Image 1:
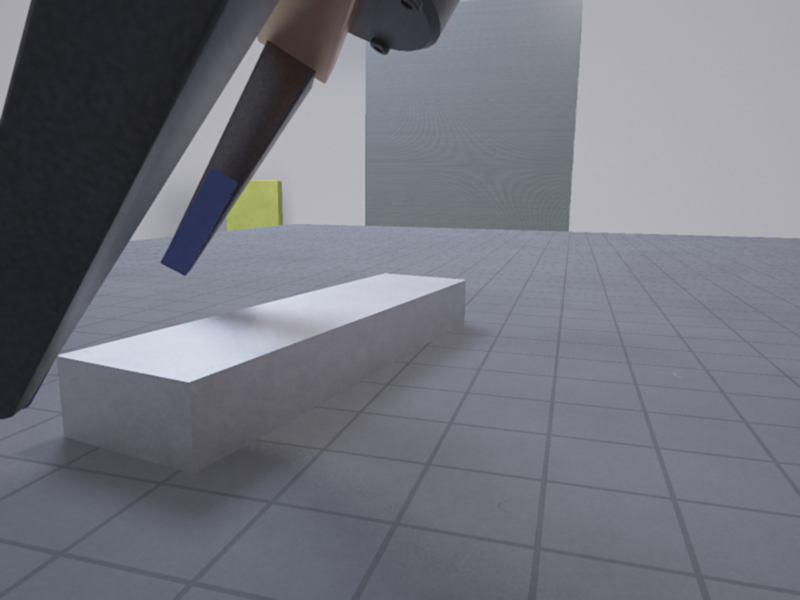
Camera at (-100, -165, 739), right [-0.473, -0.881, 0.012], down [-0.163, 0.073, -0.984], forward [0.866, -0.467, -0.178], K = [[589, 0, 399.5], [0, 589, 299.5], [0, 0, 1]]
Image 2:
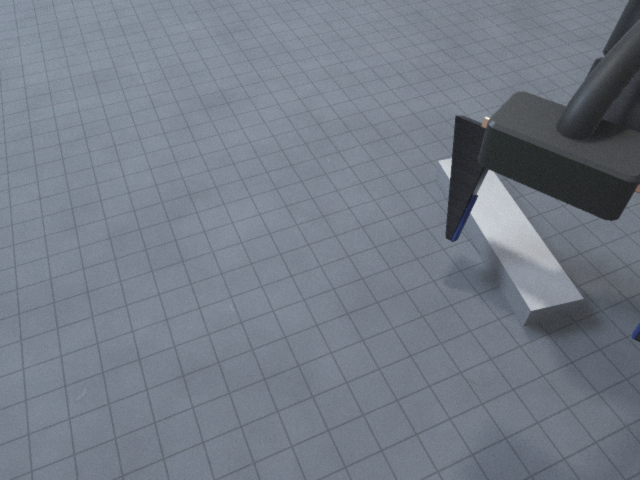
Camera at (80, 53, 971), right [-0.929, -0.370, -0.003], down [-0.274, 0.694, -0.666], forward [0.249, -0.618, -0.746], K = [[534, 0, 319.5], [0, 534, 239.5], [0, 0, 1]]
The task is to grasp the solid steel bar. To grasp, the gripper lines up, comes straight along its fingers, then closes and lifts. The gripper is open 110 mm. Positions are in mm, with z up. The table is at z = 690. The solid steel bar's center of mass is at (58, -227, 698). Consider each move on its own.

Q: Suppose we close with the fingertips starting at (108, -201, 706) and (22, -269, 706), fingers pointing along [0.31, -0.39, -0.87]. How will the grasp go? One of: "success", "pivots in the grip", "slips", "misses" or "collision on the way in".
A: success

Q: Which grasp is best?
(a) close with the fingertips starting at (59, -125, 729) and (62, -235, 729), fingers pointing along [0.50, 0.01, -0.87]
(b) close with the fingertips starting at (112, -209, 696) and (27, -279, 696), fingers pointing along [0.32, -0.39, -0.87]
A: (b)

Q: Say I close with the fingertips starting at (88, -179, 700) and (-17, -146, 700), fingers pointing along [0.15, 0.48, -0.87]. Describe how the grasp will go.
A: It slips out of the fingers as they lift.

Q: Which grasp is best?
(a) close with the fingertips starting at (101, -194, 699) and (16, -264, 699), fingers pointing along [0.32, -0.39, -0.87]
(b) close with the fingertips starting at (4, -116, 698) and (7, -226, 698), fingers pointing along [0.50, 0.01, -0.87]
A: (a)
